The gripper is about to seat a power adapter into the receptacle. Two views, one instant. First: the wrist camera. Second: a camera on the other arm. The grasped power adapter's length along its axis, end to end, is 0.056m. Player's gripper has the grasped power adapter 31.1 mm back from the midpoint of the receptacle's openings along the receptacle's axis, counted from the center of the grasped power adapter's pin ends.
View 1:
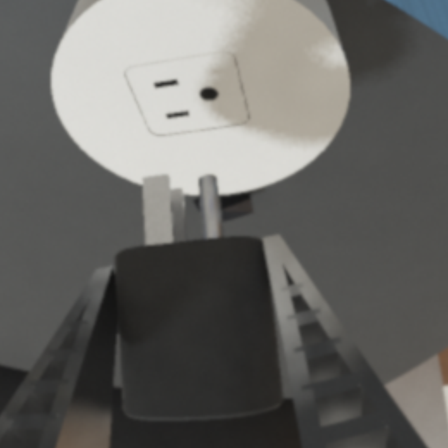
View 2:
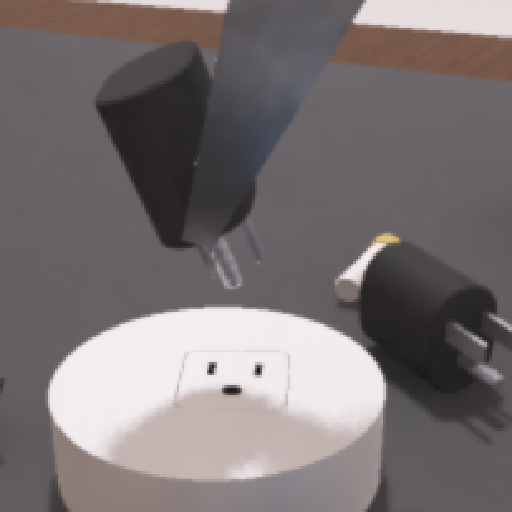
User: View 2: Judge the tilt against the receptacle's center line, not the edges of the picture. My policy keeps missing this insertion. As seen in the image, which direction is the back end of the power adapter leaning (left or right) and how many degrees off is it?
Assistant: Left, 22 degrees
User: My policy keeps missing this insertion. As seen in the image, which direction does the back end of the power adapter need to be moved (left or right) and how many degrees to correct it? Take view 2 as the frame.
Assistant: Right, 22 degrees
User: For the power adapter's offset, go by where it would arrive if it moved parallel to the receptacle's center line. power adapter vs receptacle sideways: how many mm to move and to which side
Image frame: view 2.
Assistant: 1.3 mm, left
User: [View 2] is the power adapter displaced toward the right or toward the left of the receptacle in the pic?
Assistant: toward the right
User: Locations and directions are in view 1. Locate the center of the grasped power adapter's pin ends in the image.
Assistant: (183, 179)
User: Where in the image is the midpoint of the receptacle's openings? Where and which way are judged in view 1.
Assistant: (189, 97)
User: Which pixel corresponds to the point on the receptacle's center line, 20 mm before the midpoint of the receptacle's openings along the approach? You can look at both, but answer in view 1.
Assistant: (185, 149)
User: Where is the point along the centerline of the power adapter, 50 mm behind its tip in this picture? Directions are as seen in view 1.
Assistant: (201, 387)
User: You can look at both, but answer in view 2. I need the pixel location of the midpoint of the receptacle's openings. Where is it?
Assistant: (233, 379)
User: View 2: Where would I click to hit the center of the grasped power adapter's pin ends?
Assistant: (236, 273)
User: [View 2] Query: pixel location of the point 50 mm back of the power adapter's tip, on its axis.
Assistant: (155, 92)
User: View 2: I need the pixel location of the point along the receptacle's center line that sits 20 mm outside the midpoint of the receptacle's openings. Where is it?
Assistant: (232, 311)
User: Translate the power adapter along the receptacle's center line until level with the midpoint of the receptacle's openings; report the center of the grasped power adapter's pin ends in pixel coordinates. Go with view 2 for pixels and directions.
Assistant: (238, 380)
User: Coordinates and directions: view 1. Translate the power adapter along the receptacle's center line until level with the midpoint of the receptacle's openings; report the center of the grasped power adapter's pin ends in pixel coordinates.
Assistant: (189, 93)
